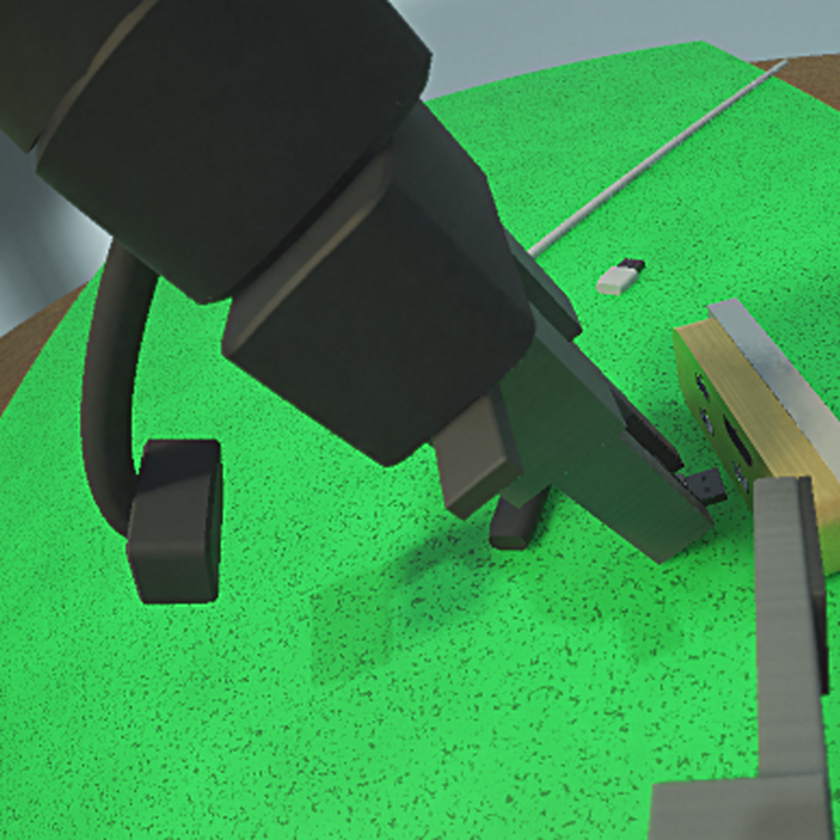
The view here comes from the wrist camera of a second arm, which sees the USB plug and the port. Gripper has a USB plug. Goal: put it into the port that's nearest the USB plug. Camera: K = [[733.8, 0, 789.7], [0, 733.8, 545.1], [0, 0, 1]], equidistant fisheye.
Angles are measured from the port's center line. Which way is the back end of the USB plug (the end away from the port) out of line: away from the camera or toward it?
Away from the camera

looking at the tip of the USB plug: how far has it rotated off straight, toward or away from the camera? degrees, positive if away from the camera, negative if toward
-12°

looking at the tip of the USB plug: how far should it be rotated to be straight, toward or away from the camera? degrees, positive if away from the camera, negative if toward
+12°
